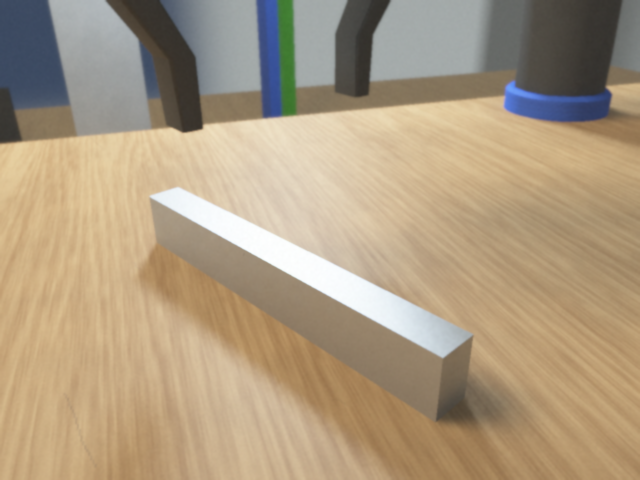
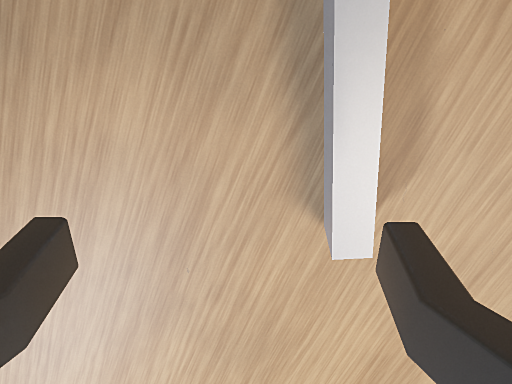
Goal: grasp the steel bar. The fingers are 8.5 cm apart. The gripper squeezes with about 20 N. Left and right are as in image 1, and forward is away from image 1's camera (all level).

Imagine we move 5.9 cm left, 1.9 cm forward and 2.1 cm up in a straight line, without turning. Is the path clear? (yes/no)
yes
